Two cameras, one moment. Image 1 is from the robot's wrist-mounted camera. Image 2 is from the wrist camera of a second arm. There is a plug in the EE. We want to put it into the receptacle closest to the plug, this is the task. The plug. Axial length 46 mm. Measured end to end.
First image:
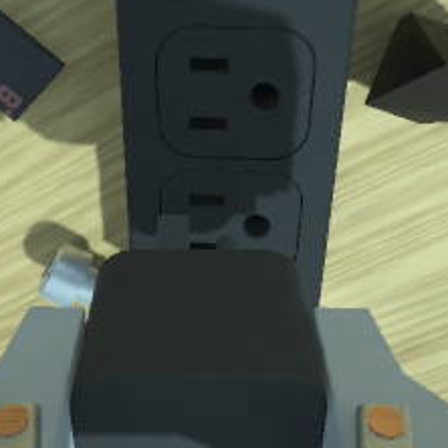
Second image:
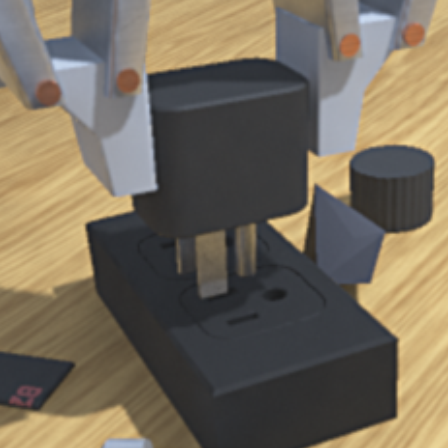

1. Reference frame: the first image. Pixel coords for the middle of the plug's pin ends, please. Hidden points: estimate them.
[198, 242]

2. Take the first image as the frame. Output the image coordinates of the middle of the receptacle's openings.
[229, 225]

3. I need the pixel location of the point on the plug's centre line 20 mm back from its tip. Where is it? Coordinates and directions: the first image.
[198, 309]

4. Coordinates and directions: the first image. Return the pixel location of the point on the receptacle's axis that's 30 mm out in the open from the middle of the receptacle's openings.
[228, 325]

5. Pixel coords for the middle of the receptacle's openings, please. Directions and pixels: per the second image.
[251, 300]

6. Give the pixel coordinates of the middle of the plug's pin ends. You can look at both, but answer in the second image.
[222, 278]

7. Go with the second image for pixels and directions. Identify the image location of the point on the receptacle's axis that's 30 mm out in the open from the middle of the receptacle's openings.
[243, 183]

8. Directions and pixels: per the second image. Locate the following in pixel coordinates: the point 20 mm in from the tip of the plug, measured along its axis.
[219, 198]

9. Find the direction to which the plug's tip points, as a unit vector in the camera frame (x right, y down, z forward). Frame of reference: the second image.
[0.04, 0.84, 0.54]

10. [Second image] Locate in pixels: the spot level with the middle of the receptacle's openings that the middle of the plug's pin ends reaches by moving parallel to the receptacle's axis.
[225, 305]

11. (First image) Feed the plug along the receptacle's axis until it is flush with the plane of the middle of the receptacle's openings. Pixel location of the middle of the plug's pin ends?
[200, 221]

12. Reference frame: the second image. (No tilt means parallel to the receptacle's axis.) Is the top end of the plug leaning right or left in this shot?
Right.

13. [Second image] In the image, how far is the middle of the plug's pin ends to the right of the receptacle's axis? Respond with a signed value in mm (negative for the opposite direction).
-6.3

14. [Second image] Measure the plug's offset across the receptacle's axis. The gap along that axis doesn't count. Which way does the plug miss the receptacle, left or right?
left
